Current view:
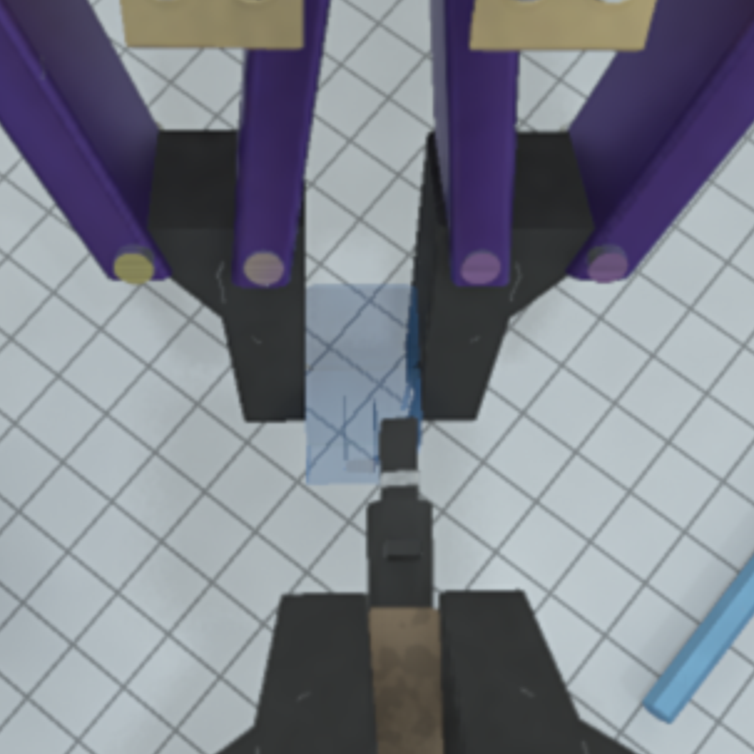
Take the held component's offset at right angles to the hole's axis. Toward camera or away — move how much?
31.8 mm away from the camera.

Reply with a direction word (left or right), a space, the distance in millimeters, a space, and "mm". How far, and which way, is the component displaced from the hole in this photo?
right 4.6 mm
